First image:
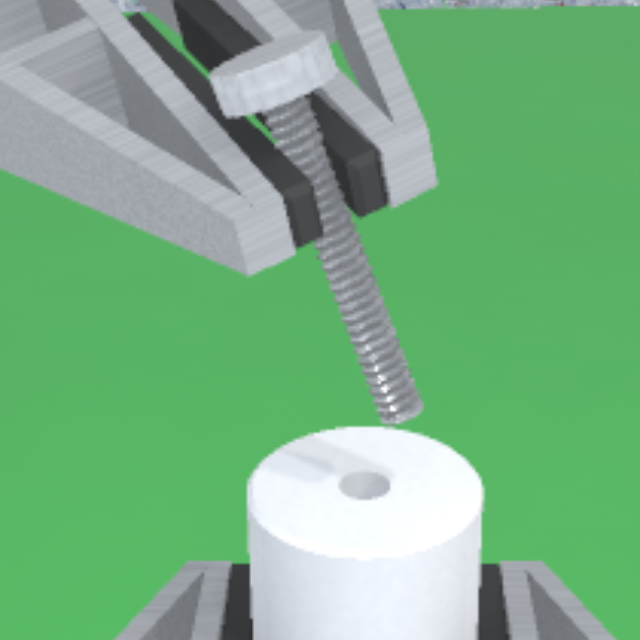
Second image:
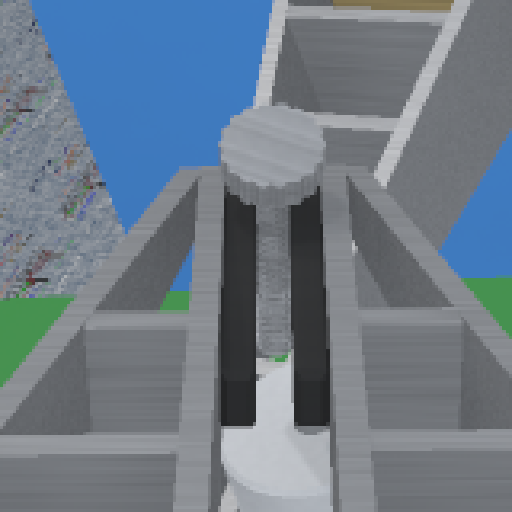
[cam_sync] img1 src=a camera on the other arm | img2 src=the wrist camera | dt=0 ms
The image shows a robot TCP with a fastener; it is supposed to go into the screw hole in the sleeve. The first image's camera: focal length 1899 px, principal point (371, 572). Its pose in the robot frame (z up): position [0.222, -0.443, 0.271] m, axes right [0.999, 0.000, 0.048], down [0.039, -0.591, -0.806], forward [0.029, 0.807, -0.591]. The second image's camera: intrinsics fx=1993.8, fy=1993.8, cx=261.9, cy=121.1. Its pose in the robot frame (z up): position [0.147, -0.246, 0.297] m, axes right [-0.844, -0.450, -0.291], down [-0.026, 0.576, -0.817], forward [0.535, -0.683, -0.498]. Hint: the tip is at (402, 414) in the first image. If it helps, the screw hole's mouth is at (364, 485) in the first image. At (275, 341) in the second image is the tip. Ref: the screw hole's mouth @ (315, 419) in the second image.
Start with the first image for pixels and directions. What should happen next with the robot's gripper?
Swing the fastener's back end 20° right and 10° to the near side, pivoting on its tip. Move the fastener 2.4 mm left and 1.4 mm to the far side. Then guide it straight in.
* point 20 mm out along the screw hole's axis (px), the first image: (363, 204)
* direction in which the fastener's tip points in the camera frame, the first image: [0.34, 0.85, 0.41]
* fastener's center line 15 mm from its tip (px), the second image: (273, 224)
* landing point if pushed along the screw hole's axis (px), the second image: (295, 402)
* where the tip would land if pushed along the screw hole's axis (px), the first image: (401, 497)
